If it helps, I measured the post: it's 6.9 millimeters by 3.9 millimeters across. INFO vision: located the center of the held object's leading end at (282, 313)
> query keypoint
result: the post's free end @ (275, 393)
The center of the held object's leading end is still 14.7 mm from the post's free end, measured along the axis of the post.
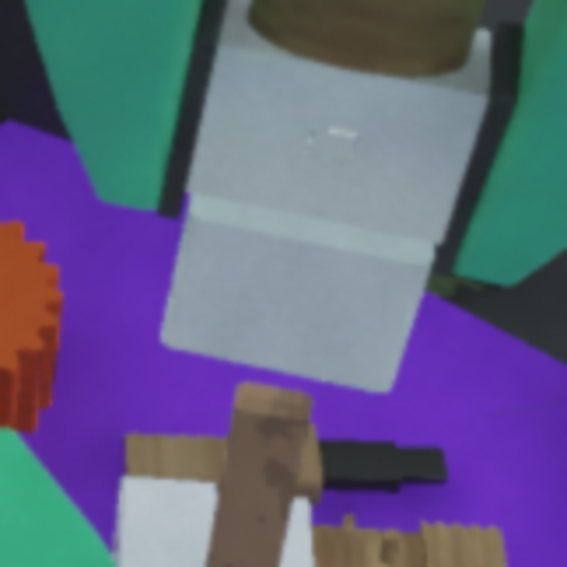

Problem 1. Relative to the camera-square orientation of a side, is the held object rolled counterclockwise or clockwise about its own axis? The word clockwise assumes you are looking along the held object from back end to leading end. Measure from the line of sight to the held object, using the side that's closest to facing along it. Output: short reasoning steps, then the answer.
Across its leading end, its midline runs from (170, 289) to (395, 337)
Square to the camera, that would run from (172, 284) to (394, 342)
So it's rolled about 4° counterclockwise
Answer: counterclockwise
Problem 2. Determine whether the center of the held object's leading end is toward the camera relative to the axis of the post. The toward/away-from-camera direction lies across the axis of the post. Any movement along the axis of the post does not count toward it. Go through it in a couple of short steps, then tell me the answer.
Leading end at (282, 313), post at (275, 393)
Gap along the axis ≈ 14.7 mm
Pushed straight on, it lands at (256, 449)
Its miss has a component of 58.9 px toward the camera
Scale that way ≈ 7.06 px/mm
Offset = 58.9 / 7.06 = 8.3 mm
Answer: yes
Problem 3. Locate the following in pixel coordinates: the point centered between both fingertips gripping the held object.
(307, 211)
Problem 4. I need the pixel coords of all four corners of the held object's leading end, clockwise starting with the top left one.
(182, 234), (400, 280), (390, 398), (158, 347)
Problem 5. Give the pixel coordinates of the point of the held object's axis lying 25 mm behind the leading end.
(351, 56)
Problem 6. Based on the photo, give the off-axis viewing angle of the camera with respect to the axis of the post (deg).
52 degrees
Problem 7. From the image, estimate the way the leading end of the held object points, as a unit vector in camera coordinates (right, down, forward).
[-0.07, 0.76, 0.64]
